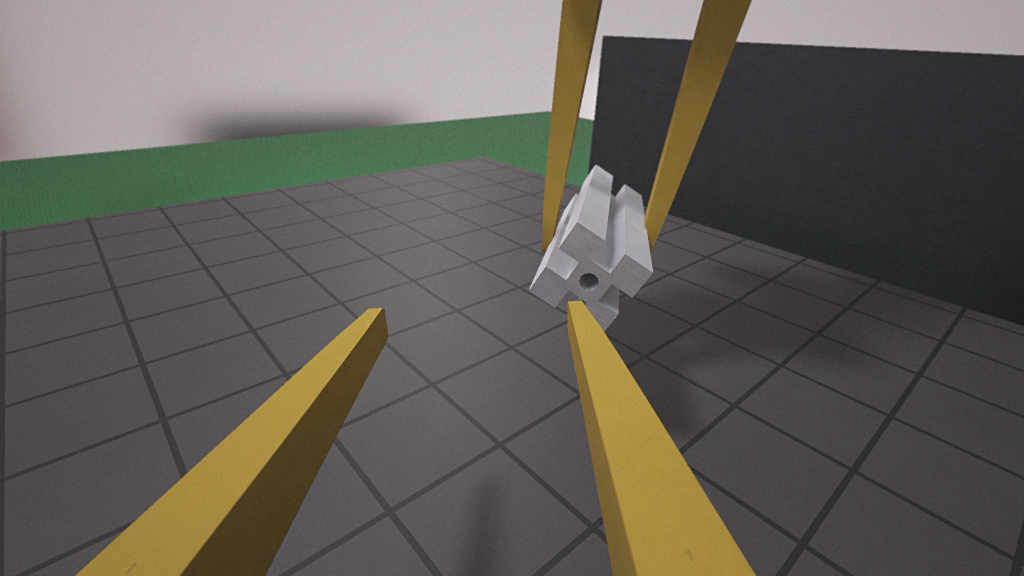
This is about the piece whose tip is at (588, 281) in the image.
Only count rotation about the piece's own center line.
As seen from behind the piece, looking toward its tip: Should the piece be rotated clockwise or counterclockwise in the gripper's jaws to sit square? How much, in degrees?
Clockwise, 22.3 degrees

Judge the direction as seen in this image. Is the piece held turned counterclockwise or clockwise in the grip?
Clockwise
